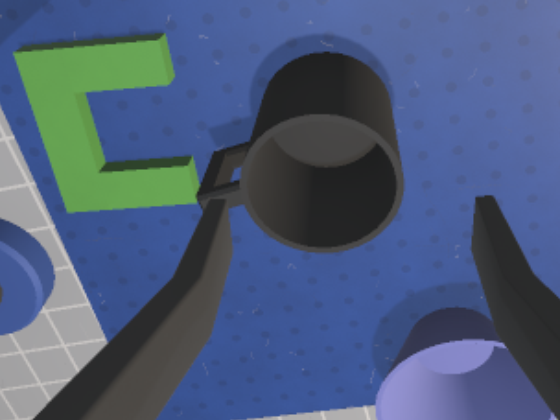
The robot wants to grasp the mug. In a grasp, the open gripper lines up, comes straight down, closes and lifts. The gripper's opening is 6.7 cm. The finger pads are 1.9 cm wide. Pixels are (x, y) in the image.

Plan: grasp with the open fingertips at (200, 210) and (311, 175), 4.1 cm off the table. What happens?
It's held firmly, and lifts cleanly.
